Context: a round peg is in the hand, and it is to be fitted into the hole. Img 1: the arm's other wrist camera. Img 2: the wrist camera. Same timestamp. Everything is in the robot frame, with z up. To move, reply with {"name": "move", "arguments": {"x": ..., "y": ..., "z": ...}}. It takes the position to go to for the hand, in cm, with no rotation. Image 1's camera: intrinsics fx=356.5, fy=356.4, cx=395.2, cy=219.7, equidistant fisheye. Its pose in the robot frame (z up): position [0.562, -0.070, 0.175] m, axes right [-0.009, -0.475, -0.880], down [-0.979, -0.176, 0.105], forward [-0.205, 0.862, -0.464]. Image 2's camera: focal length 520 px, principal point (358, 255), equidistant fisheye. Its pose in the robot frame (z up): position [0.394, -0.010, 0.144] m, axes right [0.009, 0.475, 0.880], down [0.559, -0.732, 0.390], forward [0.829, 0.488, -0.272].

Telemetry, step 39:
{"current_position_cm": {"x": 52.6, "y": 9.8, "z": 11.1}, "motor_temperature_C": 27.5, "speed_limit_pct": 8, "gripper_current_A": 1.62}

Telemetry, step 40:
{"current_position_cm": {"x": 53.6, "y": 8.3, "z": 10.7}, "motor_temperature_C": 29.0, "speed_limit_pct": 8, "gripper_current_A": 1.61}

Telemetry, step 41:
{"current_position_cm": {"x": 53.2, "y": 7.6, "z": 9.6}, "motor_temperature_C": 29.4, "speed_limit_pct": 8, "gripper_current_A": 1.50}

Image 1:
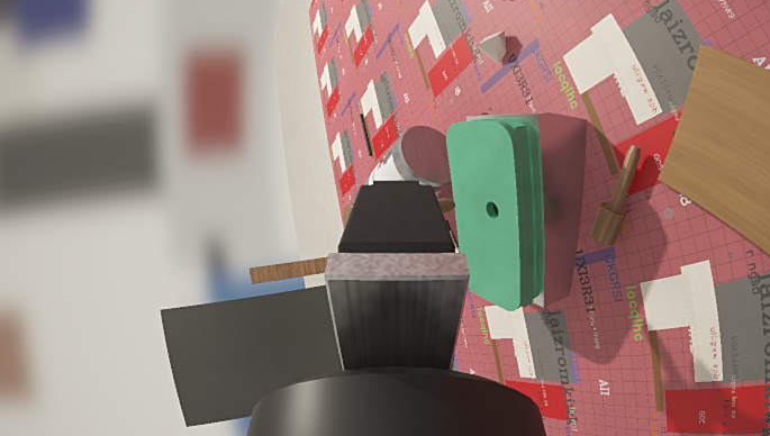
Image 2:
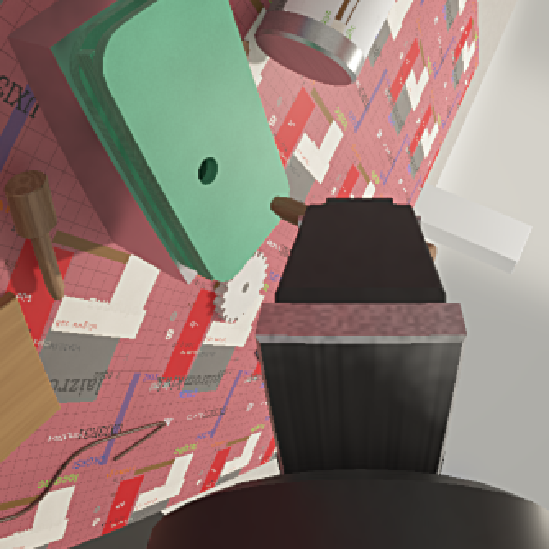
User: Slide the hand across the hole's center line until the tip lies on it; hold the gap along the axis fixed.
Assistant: {"name": "move", "arguments": {"x": 52.2, "y": 7.4, "z": 9.4}}
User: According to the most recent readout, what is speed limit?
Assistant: 8%
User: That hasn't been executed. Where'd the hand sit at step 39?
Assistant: {"x": 52.6, "y": 9.8, "z": 11.1}
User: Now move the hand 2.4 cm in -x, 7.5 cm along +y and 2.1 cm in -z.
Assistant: {"name": "move", "arguments": {"x": 50.8, "y": 15.1, "z": 7.5}}
